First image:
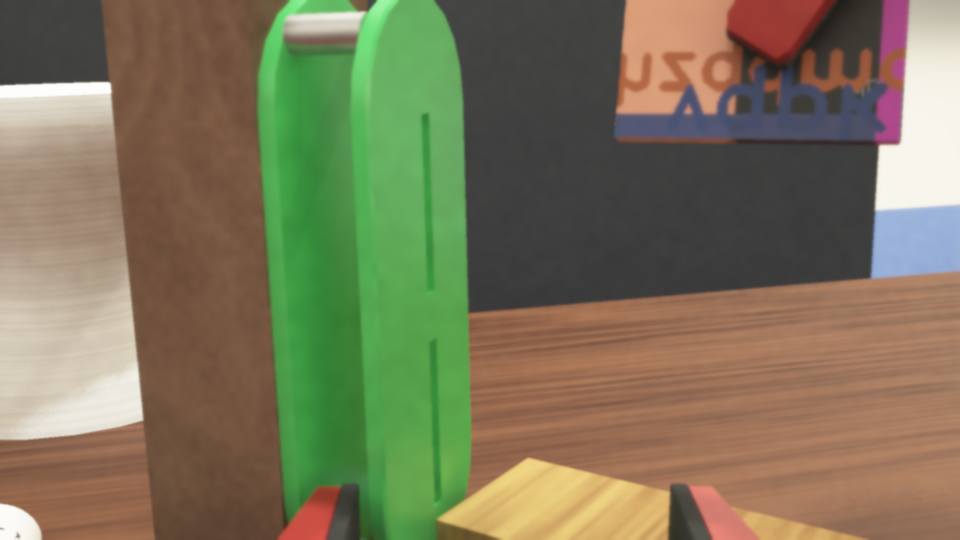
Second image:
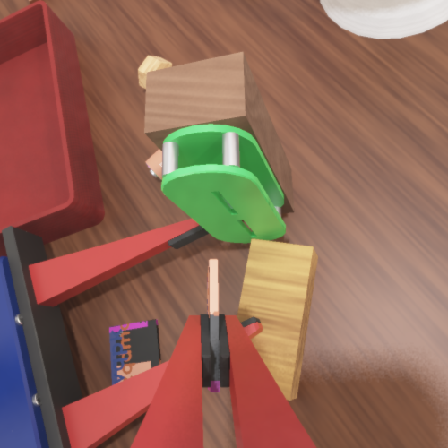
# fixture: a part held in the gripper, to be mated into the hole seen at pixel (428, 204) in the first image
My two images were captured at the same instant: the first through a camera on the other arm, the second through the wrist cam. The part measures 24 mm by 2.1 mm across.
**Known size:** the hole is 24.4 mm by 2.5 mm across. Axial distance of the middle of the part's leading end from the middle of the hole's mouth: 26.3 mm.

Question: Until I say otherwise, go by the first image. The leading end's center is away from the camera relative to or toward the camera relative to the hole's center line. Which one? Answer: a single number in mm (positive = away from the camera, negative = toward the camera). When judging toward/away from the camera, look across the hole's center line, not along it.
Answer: -0.4

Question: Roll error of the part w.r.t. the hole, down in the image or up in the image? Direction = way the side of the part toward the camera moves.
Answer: Up

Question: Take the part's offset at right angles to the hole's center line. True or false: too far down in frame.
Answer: False

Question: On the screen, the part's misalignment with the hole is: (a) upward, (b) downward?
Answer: (a) upward

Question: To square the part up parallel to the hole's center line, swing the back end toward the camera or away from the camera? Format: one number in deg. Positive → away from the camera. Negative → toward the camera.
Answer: 0
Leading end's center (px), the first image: (624, 43)
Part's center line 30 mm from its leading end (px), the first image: (887, 38)
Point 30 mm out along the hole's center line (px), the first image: (649, 213)
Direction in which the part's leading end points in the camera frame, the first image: [-0.93, -0.06, 0.35]
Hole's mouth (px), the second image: (225, 203)
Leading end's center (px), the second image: (211, 268)
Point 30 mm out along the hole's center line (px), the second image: (227, 293)
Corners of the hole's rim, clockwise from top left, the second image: (210, 191), (218, 190), (238, 214), (231, 214)
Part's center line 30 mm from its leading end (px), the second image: (213, 383)
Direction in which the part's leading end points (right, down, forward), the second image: [0.00, -0.95, 0.33]
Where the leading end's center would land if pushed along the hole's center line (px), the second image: (210, 181)
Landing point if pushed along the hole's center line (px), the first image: (427, 47)

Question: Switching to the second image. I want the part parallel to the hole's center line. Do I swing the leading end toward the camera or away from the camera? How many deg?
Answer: 0 degrees
